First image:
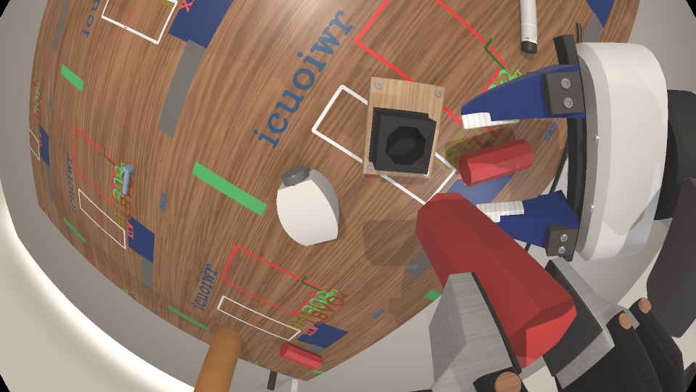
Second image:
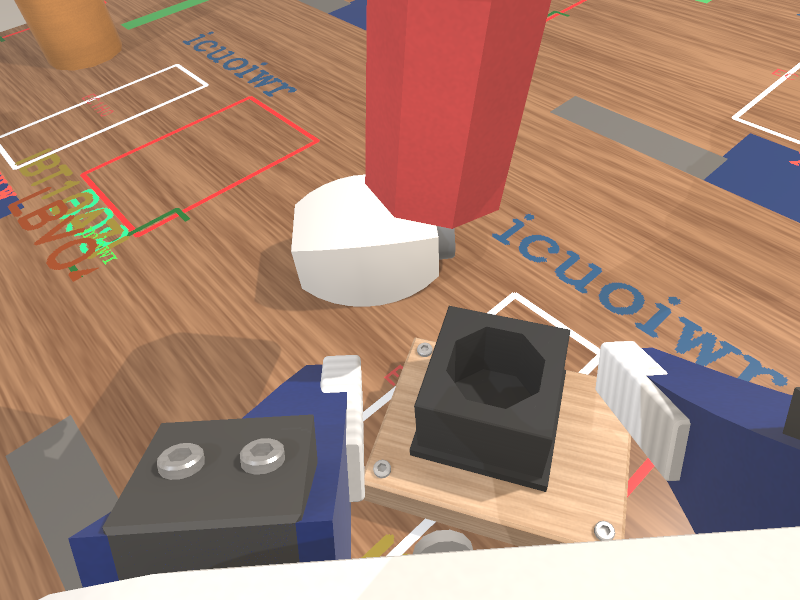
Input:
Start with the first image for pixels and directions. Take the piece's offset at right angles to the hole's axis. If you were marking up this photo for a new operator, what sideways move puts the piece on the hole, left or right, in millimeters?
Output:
Left, 4.6 mm

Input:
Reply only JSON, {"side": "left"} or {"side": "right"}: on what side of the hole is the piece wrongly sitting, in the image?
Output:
{"side": "right"}

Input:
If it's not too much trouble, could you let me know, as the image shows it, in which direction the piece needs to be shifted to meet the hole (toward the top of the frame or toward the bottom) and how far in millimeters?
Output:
Toward the top of the frame, 14.9 mm

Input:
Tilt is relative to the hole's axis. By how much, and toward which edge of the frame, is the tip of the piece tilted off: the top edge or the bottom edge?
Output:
7° toward the bottom edge

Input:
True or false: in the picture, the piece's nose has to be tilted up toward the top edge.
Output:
True

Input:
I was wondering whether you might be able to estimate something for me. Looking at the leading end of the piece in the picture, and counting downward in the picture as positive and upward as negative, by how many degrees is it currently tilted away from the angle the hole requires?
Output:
+7°
